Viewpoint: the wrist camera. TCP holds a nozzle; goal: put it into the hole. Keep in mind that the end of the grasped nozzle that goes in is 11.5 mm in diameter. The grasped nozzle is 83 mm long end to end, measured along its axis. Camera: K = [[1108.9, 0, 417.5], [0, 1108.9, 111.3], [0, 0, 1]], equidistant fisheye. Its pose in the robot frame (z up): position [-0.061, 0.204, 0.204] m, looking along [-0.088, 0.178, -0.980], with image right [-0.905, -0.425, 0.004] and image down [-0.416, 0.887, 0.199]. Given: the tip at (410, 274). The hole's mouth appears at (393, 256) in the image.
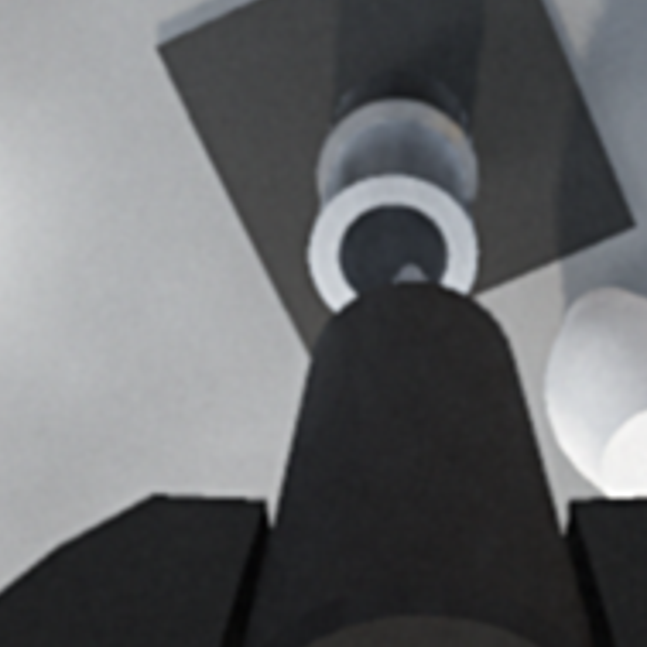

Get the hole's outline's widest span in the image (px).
112 px
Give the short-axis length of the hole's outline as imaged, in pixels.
105 px
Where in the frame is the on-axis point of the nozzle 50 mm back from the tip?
(414, 461)
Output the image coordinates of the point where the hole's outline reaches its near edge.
(394, 203)
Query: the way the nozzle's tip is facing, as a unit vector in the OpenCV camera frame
[-0.01, -0.13, 0.99]
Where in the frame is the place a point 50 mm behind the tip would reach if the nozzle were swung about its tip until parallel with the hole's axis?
(409, 499)
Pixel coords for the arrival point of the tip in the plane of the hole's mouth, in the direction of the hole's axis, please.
(410, 244)
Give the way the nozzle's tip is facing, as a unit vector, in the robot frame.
[-0.02, 0.06, -1.00]
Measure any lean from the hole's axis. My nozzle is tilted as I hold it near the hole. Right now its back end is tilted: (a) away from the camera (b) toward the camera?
b
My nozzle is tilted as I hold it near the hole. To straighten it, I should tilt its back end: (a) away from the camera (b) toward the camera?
a
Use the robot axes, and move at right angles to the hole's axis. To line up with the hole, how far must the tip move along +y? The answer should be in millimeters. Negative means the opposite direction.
2.5
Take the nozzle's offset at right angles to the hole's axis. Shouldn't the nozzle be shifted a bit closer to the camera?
No
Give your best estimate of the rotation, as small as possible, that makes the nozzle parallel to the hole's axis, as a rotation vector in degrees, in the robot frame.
[-4, -1, 0]
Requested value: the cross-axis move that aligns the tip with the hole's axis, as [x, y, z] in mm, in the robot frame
[1.3, 2.5, 0.0]
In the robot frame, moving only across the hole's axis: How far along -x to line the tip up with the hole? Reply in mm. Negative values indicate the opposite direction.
-1.3
